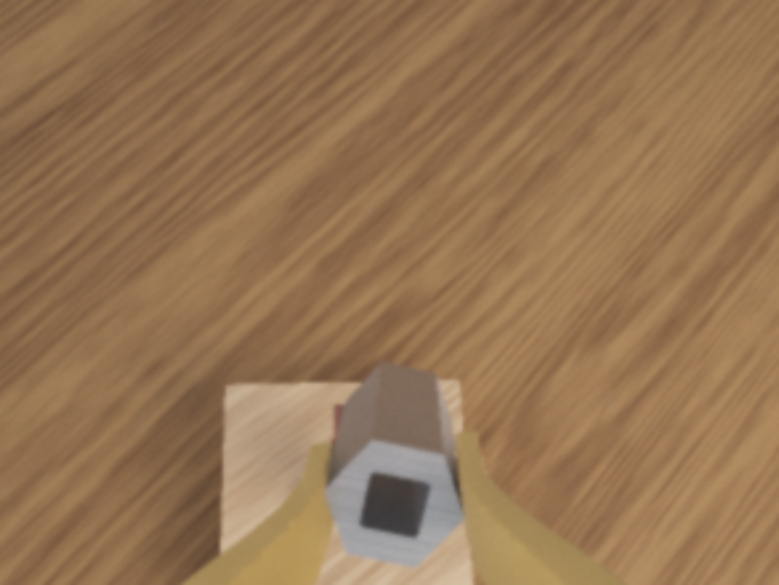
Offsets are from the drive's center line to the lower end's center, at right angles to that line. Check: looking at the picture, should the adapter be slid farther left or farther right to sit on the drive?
Farther left
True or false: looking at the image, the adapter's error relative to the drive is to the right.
True
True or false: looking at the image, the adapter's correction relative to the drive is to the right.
False
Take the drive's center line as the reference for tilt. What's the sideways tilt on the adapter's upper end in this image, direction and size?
Left, 4°
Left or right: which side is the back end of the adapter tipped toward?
Left
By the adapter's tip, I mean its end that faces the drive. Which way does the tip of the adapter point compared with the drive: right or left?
Right
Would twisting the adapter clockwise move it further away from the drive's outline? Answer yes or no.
Yes
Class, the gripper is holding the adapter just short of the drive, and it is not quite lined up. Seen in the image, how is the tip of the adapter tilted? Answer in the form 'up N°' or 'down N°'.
up 32°
